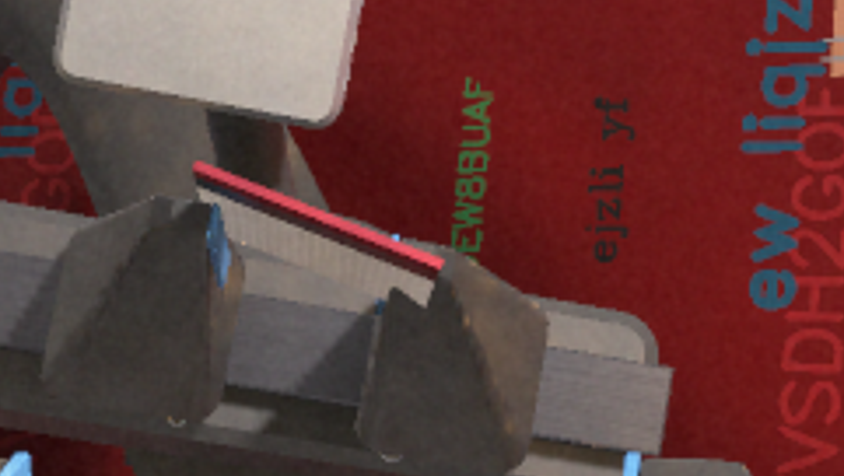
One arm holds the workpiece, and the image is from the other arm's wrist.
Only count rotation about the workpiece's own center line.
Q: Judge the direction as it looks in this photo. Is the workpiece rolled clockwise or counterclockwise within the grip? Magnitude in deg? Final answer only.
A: clockwise, 12.1°

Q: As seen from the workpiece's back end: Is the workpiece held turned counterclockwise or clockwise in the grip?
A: counterclockwise

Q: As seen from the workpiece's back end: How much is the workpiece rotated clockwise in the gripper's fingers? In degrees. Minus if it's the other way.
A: -12.1

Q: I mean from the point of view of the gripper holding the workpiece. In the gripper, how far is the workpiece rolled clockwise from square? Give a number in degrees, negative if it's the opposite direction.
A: -12.1
